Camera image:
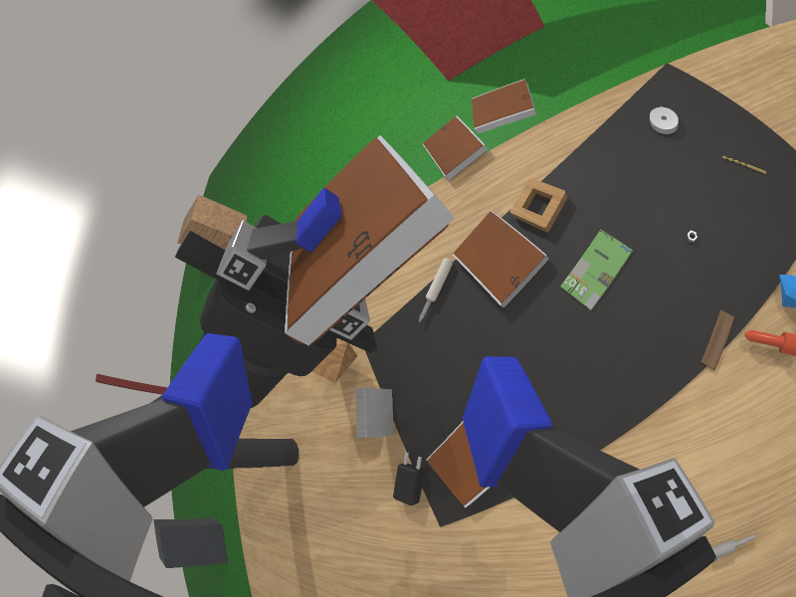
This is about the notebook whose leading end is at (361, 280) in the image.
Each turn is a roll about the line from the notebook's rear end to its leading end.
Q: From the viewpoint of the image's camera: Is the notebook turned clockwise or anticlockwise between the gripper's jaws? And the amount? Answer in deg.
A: 5° clockwise
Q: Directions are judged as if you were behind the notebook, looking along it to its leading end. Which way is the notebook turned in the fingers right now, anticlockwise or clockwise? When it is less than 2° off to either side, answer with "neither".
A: Anticlockwise
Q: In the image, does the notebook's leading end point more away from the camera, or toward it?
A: Toward
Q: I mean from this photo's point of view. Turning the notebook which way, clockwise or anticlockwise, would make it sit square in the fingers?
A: Anticlockwise
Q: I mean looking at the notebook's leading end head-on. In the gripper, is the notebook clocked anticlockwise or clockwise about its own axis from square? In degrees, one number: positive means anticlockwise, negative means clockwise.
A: -5
